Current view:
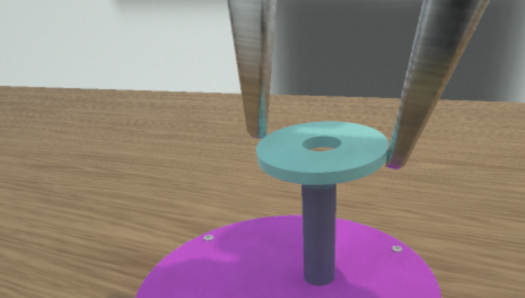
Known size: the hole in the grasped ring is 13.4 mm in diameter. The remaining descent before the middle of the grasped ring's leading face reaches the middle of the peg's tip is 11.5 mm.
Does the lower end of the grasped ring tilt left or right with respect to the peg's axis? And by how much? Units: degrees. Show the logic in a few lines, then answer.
Lower end at (322, 154)
10 mm back along its center line: (321, 126)
If it were straight, that would be at (322, 125)
The difference has a component of 1.0 px left
At about 3.01 px/mm, that's 1.0 / 3.01 = 0.3 mm
Its back end leans asin(0.3 / 10) = 2° that way, so its lower end points right
Answer: right, 2 degrees
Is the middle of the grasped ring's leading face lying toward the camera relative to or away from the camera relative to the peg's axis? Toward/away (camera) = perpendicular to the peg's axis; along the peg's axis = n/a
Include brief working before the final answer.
Lower end at (322, 154), peg at (319, 183)
Gap along the axis ≈ 11.5 mm
Pushed straight on, it lands at (322, 185)
Its miss has a component of 2.5 px toward the camera
Scale that way ≈ 0.98 px/mm
Offset = 2.5 / 0.98 = 2.6 mm
Answer: toward
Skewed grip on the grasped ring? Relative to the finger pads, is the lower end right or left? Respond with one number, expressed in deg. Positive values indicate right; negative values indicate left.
8
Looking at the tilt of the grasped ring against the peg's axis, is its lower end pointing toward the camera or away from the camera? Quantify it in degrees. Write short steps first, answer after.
If it were straight, the grasped ring would be seen about 74° from end-on
It's seen about 66° from end-on
Its back end leans 74 - 66 = 8° toward the camera, so its lower end points away from the camera
Answer: away, 8 degrees
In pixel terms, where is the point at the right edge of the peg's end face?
(336, 183)
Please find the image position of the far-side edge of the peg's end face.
(319, 177)
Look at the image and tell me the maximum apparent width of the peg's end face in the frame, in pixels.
35 px
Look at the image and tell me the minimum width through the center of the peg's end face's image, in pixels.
12 px
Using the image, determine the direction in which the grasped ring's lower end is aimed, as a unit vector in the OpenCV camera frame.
[0.06, 0.83, 0.56]
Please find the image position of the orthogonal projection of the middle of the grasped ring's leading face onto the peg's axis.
(318, 152)
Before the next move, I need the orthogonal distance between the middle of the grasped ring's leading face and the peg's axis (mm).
2.8 mm
